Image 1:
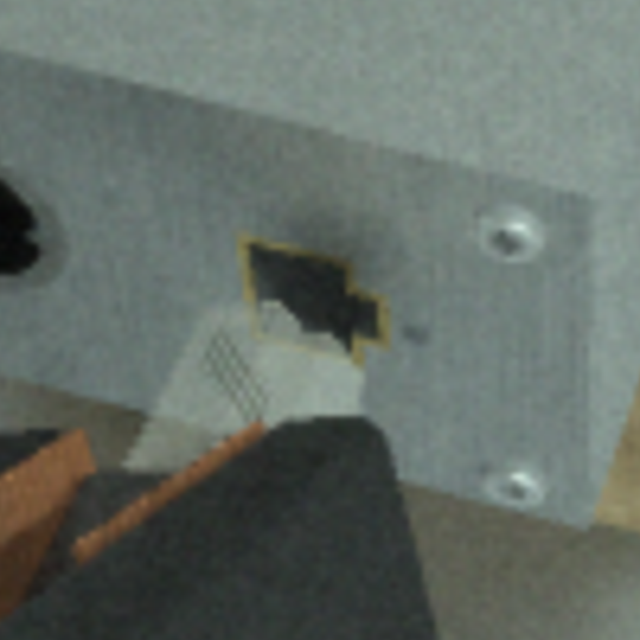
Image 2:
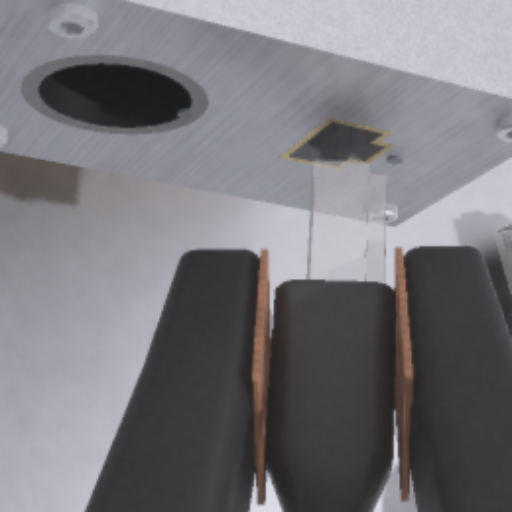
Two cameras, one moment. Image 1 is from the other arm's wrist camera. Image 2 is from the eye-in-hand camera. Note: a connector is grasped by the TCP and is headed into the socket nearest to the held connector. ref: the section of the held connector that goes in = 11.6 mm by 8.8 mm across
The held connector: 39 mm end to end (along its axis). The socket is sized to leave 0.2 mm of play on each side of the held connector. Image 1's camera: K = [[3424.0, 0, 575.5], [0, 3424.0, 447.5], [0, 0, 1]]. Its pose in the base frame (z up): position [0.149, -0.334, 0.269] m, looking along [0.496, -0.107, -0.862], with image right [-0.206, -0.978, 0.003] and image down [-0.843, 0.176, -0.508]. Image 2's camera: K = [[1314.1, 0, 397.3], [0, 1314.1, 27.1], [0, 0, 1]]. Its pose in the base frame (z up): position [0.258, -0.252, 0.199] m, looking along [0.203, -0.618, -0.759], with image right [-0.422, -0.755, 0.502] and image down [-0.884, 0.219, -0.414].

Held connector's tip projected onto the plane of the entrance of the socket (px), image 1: (309, 298)

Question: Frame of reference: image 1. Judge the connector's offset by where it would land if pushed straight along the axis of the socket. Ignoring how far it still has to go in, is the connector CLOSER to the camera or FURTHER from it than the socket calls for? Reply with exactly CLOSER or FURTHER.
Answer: CLOSER

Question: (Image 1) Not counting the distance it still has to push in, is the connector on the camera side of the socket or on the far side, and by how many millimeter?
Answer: On the camera side, 1 mm.
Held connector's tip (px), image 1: (286, 353)
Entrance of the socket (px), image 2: (334, 144)

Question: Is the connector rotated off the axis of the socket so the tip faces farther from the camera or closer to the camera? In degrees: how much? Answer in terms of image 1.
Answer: Farther, 1°
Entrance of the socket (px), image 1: (301, 301)
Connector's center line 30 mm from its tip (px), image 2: (330, 433)
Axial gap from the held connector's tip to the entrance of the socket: 5 mm
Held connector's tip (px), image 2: (340, 180)

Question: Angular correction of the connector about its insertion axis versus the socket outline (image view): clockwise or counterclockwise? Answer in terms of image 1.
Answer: clockwise

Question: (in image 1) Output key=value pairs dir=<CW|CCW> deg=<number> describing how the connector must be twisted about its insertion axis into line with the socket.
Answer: dir=CW deg=28
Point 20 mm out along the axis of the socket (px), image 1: (203, 540)
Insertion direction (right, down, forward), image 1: [0.29, -0.82, 0.49]

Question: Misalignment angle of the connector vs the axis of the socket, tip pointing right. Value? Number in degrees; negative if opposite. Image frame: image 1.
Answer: +3

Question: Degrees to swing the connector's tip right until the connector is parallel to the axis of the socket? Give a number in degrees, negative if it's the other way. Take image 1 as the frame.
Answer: -3
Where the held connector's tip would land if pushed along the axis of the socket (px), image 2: (341, 144)
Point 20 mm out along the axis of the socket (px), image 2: (332, 305)

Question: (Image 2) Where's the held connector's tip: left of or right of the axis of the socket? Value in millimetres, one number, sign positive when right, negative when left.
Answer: +1

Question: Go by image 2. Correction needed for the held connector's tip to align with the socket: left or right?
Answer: Left
